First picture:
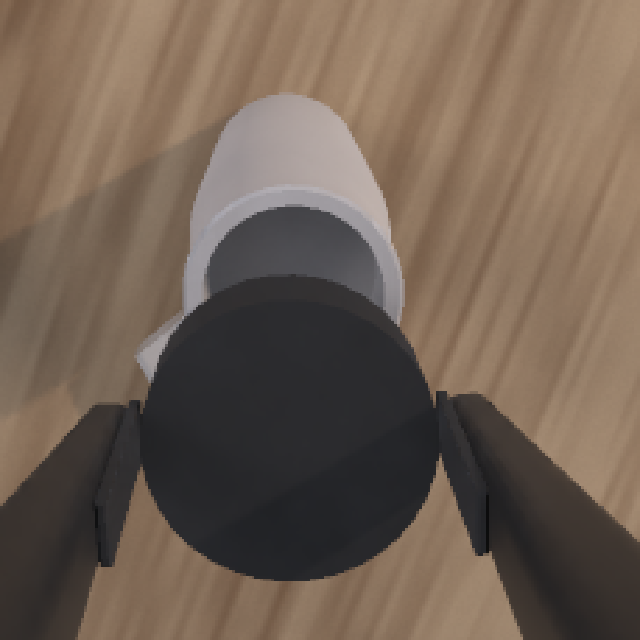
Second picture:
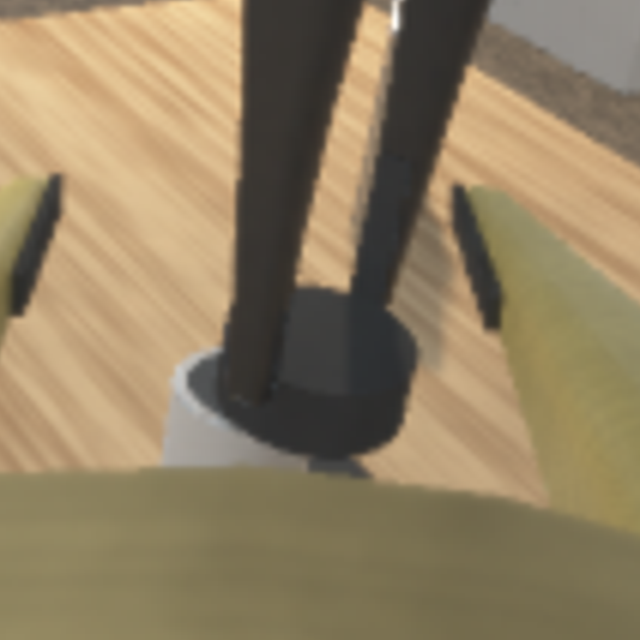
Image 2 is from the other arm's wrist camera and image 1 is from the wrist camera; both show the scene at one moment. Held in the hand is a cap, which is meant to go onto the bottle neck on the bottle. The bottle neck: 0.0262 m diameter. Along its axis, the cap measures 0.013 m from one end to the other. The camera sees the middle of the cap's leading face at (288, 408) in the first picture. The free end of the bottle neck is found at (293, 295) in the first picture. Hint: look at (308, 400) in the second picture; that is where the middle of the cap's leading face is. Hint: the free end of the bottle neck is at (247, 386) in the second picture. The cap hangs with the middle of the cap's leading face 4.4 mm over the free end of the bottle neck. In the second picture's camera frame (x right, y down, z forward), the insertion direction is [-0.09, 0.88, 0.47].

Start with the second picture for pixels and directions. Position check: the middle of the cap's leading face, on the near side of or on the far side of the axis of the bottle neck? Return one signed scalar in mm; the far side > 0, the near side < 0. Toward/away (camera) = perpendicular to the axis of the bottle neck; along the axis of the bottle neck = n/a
-7

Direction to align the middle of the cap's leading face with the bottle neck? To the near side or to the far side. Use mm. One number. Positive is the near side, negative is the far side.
-7

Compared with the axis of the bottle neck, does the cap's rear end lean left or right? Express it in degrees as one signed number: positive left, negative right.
0.0

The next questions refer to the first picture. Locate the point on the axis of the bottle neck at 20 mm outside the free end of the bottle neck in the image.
(295, 337)

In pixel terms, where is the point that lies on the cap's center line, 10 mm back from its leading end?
(289, 435)

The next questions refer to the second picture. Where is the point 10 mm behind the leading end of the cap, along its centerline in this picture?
(318, 352)

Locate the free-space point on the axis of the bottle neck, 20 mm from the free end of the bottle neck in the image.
(264, 292)

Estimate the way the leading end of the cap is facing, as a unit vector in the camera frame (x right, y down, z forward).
[-0.09, 0.88, 0.47]

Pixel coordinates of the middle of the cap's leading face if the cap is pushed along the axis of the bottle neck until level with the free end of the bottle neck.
(304, 421)

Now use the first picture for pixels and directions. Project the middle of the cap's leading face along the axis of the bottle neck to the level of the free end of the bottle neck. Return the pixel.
(288, 398)
